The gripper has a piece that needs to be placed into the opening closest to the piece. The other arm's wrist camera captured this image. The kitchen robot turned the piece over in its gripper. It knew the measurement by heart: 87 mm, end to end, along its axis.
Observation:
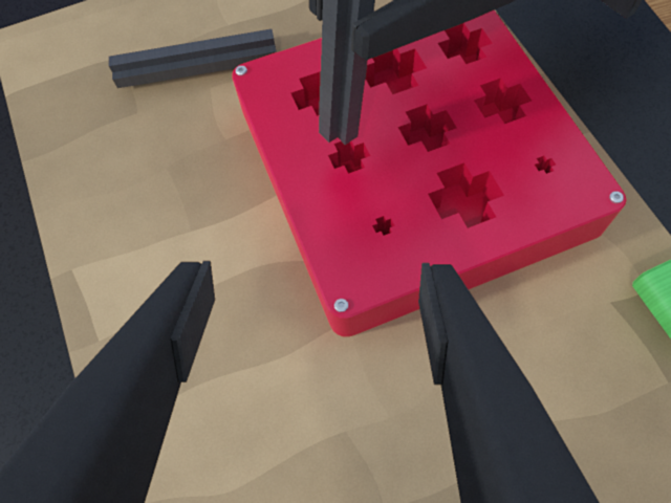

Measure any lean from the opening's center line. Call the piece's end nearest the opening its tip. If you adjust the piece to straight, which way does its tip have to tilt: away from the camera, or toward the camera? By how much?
Away from the camera, 2 degrees
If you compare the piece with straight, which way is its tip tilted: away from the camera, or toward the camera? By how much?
Toward the camera, 2 degrees
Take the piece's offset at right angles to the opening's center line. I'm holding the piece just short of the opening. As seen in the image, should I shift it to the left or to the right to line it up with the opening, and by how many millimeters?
To the right, 3.7 mm
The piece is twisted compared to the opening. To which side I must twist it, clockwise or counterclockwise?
Clockwise
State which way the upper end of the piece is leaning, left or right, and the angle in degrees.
Right, 6 degrees
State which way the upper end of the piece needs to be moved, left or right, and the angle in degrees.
Left, 6 degrees
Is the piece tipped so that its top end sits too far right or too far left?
right
